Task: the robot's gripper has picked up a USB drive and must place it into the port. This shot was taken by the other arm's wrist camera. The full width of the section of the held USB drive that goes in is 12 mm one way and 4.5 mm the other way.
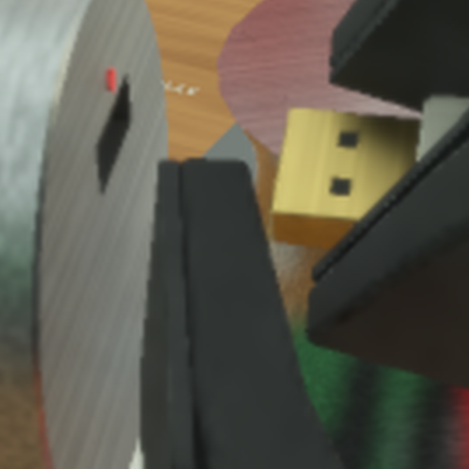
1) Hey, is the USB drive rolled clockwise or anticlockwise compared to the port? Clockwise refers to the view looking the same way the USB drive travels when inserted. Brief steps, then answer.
Across its tip, its midline runs from (270, 228) to (290, 122)
Matched to the port, that would run from (269, 213) to (291, 136)
So it's rolled about 16° anticlockwise
Answer: anticlockwise
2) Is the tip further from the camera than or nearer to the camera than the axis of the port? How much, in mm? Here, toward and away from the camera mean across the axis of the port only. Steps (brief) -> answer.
Tip at (280, 173), port at (114, 132)
Gap along the axis ≈ 14.7 mm
Pushed straight in, it lands at (118, 166)
Its miss has a component of 5.8 px further from the camera
Scale that way ≈ 2.6 px/mm
Offset = 5.8 / 2.6 = 2.2 mm
Answer: 2.2 mm further
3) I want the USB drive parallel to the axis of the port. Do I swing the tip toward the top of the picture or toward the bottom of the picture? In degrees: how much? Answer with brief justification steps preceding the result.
Tip at (280, 173)
10 mm back along its center line: (394, 184)
If it were straight, that would be at (394, 178)
The difference has a component of 5.9 px toward the bottom of the picture
At about 11.64 px/mm, that's 5.9 / 11.64 = 0.5 mm
Its tail end leans asin(0.5 / 10) = 3° that way, so its tip points toward the top of the picture
Answer: 3° down
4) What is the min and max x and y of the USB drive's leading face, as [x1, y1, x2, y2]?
[268, 105, 292, 244]
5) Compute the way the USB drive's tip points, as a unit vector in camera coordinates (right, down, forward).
[-0.98, -0.06, 0.20]
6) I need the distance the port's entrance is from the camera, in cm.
15.2 cm
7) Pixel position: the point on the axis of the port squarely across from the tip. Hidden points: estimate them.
(278, 139)
